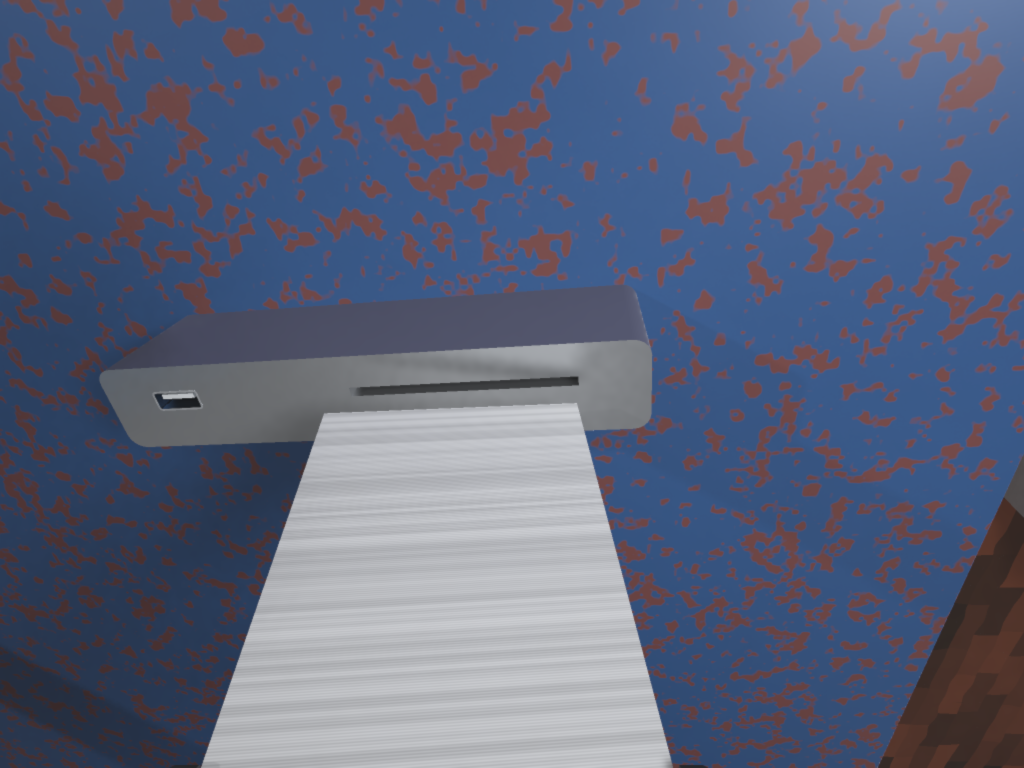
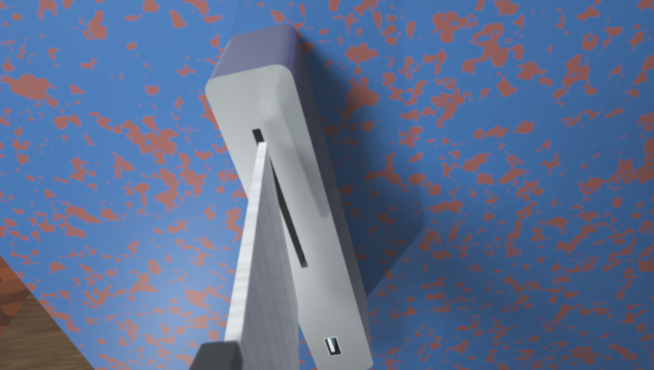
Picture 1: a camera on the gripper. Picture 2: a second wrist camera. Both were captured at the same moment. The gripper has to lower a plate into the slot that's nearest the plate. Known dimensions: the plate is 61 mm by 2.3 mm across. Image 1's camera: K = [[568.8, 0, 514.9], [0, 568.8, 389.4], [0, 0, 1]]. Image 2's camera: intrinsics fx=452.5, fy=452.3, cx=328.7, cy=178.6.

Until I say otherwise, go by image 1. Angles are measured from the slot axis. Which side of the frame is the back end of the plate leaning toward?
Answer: Right
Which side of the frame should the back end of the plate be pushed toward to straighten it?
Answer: Left
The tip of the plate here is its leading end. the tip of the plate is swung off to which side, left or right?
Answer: left
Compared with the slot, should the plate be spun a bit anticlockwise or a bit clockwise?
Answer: anticlockwise
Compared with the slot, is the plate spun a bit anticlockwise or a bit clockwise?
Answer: clockwise
